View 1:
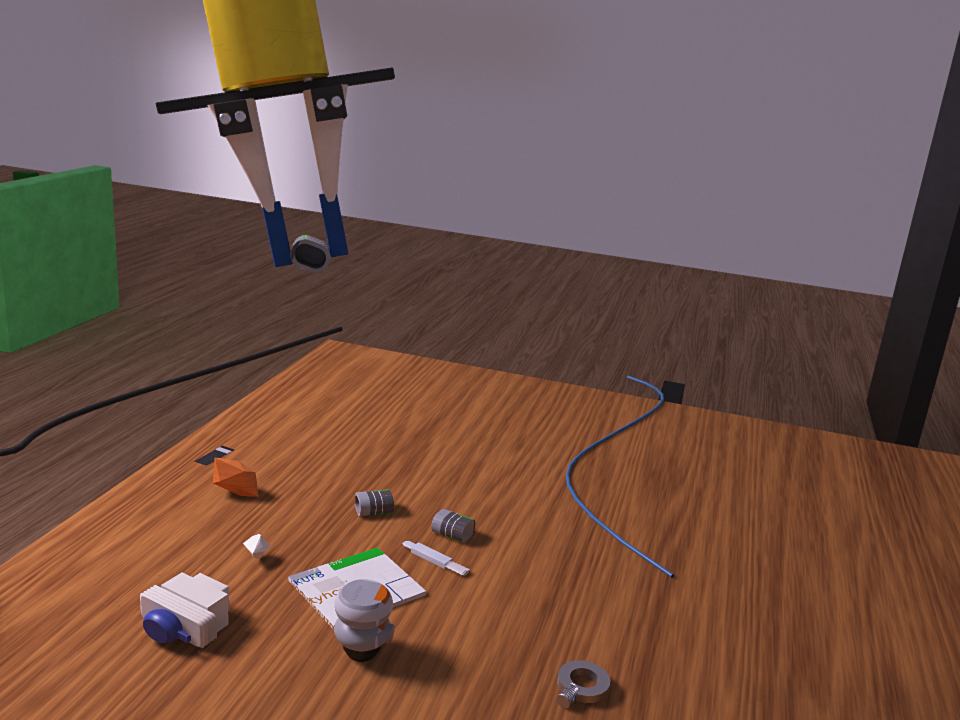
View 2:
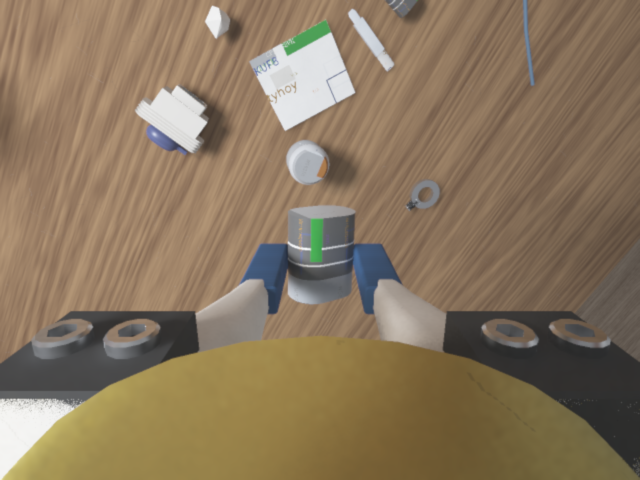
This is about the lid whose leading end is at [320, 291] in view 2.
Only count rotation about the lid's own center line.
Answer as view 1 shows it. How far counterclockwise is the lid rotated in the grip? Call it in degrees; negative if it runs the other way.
-31.4

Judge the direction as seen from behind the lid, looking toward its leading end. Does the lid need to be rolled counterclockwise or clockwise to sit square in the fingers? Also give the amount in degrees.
clockwise, 31.4°

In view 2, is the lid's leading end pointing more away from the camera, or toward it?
away

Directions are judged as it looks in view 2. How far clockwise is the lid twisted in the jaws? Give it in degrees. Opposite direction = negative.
-31.4

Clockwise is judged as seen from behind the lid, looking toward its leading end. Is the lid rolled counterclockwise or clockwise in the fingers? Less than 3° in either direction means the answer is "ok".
counterclockwise
